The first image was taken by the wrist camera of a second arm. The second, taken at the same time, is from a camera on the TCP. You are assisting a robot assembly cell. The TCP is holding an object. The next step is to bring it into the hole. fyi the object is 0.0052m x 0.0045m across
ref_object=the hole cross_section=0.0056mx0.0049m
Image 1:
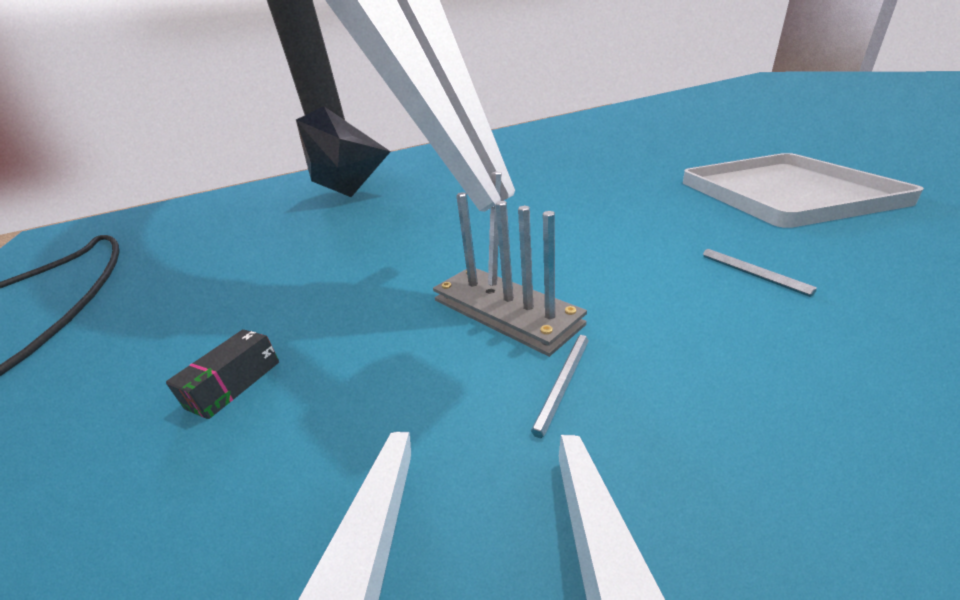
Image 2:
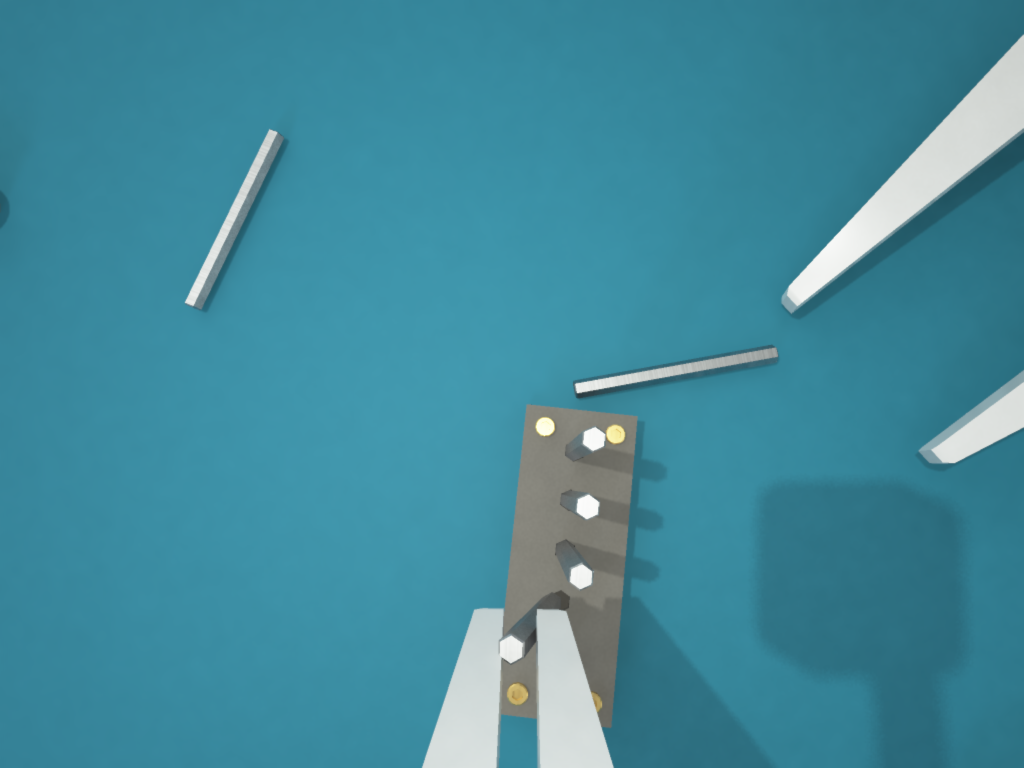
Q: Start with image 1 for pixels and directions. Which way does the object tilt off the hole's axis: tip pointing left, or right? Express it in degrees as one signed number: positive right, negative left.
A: -7
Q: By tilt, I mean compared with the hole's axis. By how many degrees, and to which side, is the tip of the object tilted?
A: 7° to the left
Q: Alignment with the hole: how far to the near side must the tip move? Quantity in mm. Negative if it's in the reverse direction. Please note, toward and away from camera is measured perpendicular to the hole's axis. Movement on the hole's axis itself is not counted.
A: 1.5
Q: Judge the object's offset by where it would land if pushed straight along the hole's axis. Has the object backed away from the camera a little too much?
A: Yes
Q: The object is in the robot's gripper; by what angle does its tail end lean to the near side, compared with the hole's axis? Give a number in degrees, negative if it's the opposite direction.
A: -6
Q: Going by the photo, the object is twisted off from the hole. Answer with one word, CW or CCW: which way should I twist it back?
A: CW
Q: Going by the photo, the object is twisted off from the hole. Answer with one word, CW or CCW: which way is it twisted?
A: CCW
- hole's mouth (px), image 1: (490, 291)
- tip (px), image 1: (492, 284)
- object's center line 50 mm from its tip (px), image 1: (496, 186)
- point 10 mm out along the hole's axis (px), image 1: (488, 274)
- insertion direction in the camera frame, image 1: [0.10, 0.84, 0.53]
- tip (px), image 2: (552, 602)
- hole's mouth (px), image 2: (559, 601)
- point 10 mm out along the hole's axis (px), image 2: (562, 608)
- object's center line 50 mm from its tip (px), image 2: (517, 641)
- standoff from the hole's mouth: 3.3 mm
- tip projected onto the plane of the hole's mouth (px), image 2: (551, 600)
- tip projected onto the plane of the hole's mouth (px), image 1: (493, 289)
